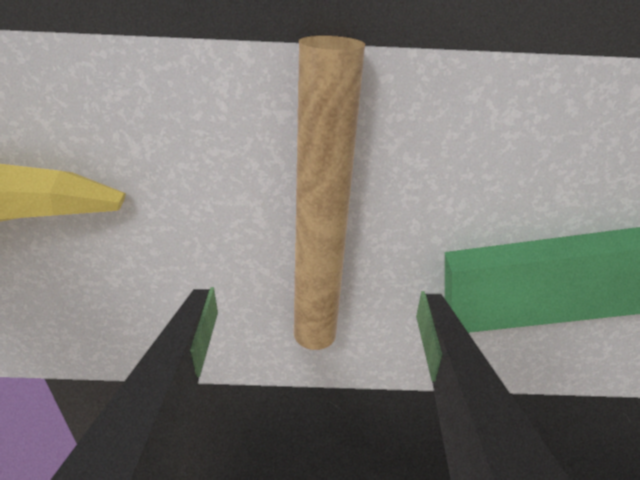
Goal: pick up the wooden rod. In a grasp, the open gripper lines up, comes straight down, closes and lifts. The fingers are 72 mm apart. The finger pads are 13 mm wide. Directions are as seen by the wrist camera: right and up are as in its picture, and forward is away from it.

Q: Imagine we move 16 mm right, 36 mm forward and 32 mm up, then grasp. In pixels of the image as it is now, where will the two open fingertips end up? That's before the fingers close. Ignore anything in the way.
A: (271, 216) and (435, 219)

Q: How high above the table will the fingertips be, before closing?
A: 9 mm

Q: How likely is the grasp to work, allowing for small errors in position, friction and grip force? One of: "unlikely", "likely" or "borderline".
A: likely

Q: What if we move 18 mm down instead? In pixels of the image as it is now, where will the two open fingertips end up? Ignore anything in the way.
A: (216, 350) and (418, 353)

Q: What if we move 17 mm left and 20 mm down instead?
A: (167, 355) and (369, 359)

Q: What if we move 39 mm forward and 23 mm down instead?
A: (237, 338) and (398, 342)

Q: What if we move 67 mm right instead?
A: (405, 299) and (607, 303)

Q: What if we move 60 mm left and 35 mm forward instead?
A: (97, 288) and (262, 291)

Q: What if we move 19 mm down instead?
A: (216, 352) and (418, 356)

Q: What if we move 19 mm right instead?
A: (270, 299) and (472, 303)
